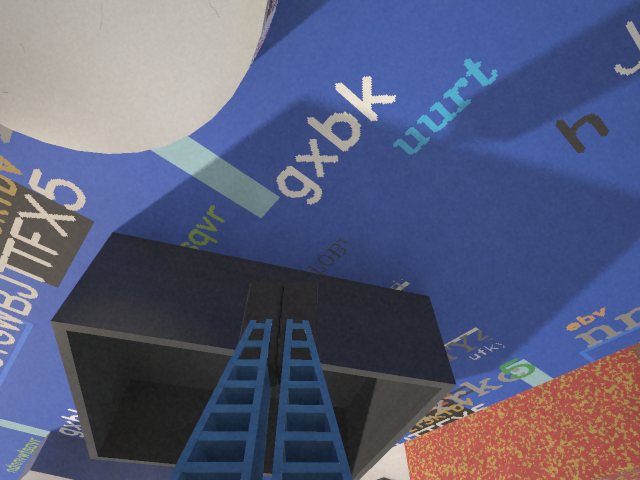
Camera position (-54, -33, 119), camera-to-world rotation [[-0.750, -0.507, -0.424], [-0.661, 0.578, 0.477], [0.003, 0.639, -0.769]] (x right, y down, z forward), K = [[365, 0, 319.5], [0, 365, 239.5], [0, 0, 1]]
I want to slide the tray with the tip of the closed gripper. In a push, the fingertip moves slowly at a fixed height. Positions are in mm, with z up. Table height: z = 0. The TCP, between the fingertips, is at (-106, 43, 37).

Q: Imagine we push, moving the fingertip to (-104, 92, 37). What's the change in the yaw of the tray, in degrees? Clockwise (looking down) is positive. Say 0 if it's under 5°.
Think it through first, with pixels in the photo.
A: The push goes from (284, 294) to (205, 354).
In the photo, it goes mostly left.
The center of mass is at (256, 367). Projected to the push's height, it's at (250, 407).
The push's line passes above the center of mass.
Pushing left, above the center of mass, turns it counterclockwise.
Answer: -16
